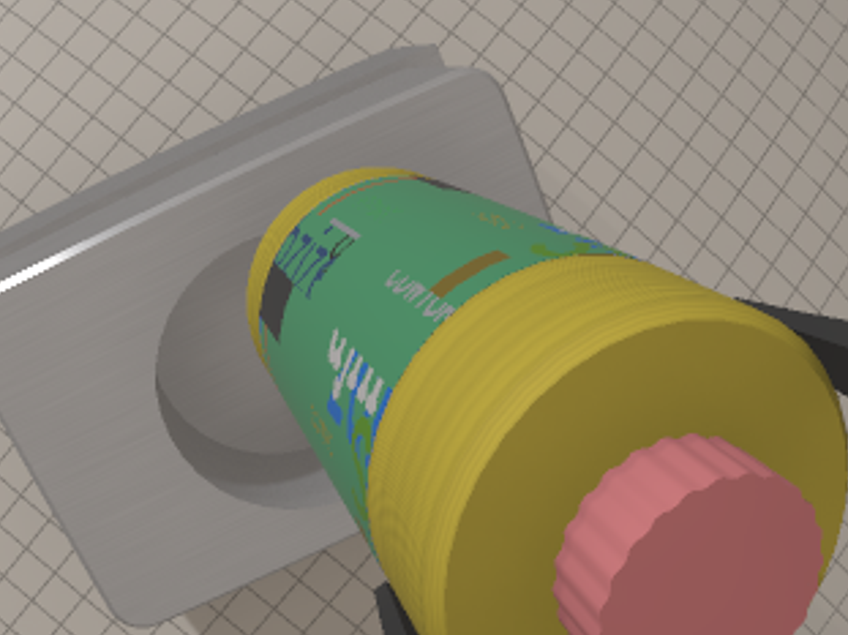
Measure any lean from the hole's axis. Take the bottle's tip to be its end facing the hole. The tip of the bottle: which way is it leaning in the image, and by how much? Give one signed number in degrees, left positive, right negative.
2°
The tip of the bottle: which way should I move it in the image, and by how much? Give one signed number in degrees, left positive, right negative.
-2°
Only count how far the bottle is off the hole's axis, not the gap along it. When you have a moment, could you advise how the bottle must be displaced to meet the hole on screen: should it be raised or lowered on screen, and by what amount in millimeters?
Lowered, 19.8 mm
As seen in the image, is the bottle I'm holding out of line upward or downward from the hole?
upward
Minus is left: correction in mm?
-16.5 mm
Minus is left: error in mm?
16.5 mm
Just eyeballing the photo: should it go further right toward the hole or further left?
It should go further left.
